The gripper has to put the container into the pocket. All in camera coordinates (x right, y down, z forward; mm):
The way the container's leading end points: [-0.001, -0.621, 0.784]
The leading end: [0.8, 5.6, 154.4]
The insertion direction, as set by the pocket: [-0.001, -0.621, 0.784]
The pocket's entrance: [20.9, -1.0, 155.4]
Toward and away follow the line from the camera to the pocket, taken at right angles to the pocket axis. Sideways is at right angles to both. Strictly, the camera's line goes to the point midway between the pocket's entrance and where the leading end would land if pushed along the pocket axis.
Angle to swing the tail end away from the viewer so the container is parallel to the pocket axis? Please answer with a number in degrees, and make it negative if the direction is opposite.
0
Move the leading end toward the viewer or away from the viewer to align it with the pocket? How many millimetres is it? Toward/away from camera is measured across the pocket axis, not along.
Toward, 2 mm
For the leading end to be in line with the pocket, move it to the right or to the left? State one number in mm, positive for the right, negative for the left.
21
